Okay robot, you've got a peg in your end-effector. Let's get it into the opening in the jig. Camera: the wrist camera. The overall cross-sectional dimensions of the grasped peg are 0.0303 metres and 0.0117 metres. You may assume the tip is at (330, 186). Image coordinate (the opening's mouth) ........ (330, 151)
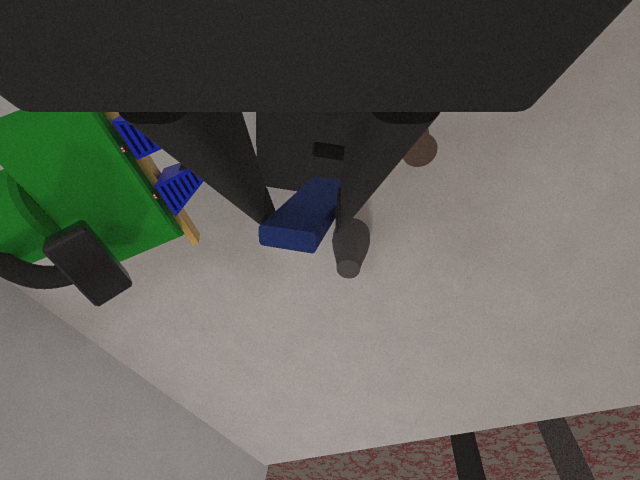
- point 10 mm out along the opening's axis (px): (328, 155)
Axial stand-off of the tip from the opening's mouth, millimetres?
Can't tell exactly at this size: roughly 47 to 78 mm. A closer look would help.
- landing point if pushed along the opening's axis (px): (337, 159)
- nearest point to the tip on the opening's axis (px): (321, 176)
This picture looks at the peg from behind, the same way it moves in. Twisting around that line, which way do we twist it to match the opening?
Clockwise.
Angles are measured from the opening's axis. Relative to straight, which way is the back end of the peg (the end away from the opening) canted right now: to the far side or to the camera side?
Camera side
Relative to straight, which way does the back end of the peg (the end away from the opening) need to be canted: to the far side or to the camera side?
Far side
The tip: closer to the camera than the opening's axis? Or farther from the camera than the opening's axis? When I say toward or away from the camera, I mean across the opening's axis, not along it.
farther
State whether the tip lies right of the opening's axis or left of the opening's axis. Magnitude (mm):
8.5 mm right
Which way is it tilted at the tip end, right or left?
right
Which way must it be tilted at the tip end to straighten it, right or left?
left
